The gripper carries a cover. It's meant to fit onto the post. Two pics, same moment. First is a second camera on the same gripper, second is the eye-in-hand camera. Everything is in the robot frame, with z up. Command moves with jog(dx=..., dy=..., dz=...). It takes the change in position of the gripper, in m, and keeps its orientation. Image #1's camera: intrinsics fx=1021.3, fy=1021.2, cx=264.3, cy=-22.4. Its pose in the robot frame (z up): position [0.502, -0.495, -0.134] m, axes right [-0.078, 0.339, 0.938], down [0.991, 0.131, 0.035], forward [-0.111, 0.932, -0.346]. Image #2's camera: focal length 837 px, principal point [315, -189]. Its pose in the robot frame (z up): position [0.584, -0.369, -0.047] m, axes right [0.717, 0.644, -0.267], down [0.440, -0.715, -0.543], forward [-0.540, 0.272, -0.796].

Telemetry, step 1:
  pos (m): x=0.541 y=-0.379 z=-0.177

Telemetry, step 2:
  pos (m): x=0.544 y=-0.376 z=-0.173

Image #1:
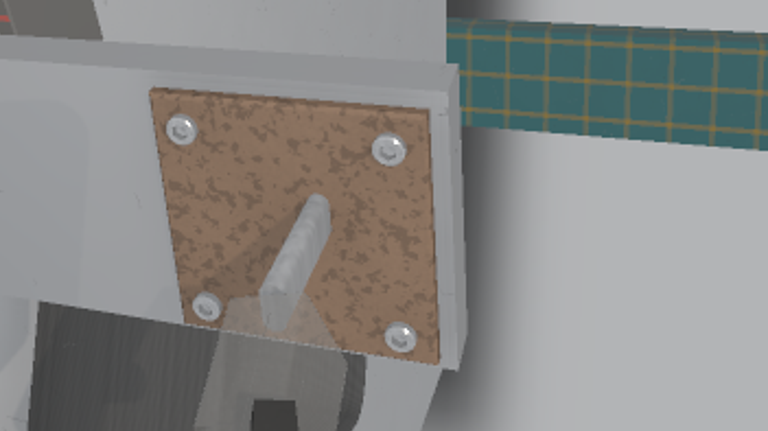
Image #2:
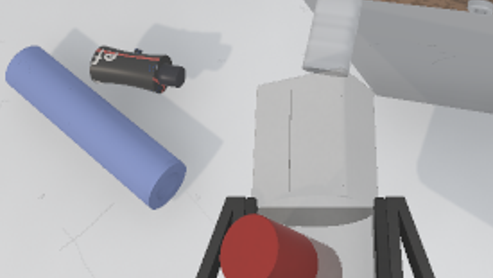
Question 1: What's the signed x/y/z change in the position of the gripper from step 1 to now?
x=0.003 y=0.003 z=0.004
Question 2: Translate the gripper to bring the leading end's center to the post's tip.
jog(dx=-0.002, dy=0.003, dz=-0.004)
